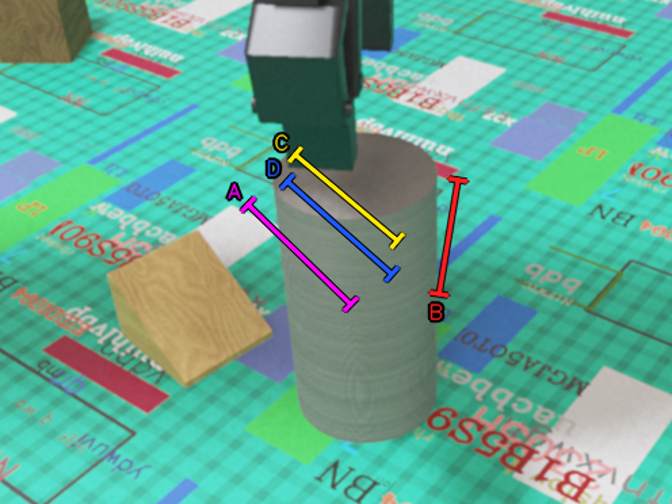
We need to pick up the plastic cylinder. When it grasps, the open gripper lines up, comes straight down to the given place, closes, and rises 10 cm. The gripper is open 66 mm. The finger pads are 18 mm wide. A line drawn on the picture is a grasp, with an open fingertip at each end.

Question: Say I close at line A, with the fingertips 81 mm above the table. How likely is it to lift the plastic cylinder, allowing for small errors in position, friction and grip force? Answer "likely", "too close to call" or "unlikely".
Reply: unlikely
